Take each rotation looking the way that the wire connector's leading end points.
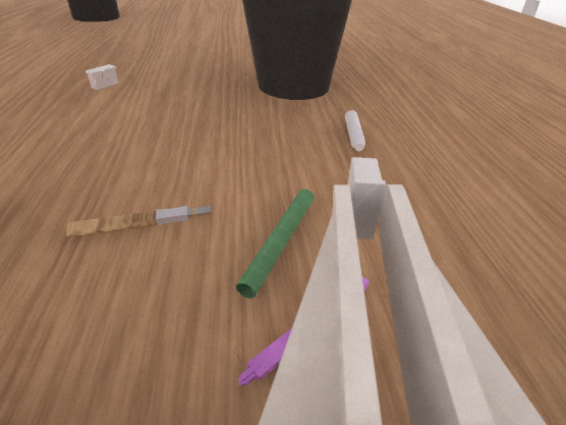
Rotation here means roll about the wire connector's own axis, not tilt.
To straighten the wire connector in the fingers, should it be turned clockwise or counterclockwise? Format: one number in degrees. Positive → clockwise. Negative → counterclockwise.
-4
